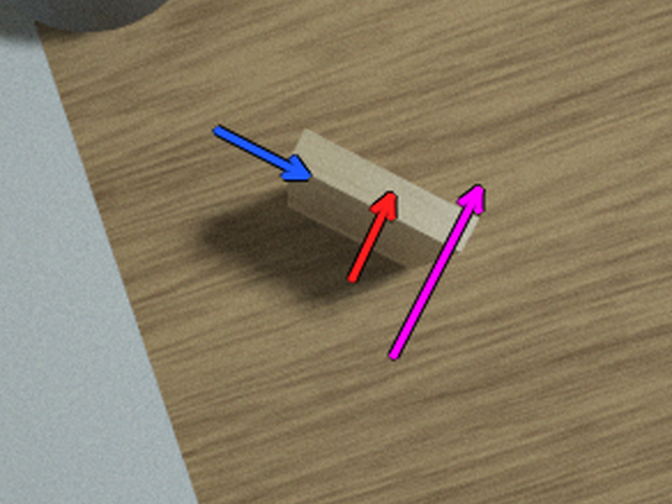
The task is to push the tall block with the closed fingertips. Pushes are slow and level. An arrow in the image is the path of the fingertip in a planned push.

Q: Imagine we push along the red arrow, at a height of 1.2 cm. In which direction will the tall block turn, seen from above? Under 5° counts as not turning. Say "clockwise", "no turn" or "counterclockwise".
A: counterclockwise
